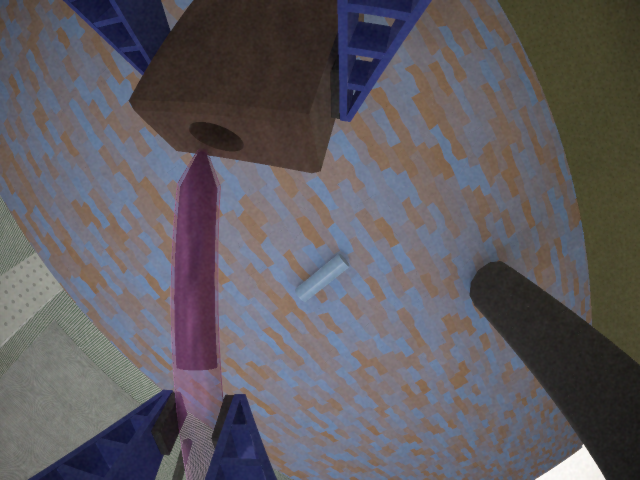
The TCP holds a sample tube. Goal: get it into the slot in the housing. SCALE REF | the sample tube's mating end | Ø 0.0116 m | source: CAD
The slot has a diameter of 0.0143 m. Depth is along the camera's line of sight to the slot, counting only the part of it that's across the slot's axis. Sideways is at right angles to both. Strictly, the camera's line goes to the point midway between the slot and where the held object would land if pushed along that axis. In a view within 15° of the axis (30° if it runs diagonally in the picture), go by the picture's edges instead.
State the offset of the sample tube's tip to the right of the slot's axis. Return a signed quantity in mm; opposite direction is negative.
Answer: -1.9
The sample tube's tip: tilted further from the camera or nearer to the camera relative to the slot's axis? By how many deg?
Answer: further, 11°
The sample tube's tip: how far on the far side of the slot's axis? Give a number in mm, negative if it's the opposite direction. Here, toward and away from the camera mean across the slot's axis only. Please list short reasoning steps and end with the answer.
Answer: Tip at (202, 151), slot at (215, 137)
Gap along the axis ≈ 0.6 mm
Pushed straight in, it lands at (203, 149)
Its miss has a component of 15.6 px further from the camera
Scale that way ≈ 1.4 px/mm
Offset = 15.6 / 1.4 = 11.1 mm
=> 11.1
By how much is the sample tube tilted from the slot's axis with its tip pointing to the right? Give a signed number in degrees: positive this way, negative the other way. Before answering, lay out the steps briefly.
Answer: Tip at (202, 151)
50 mm back along its center line: (195, 345)
If it were straight, that would be at (147, 333)
The difference has a component of 47.4 px to the right
At about 4.0 px/mm, that's 47.4 / 4.0 = 11.8 mm
Its rear end leans asin(11.8 / 50) = 14° that way, so its tip points to the left
=> -14
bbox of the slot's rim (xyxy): [188, 121, 243, 151]
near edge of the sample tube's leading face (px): (203, 148)
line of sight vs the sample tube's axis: 61°
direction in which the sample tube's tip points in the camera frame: [-0.05, -0.97, 0.23]
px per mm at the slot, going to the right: 4.1
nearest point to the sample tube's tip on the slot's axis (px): (215, 139)
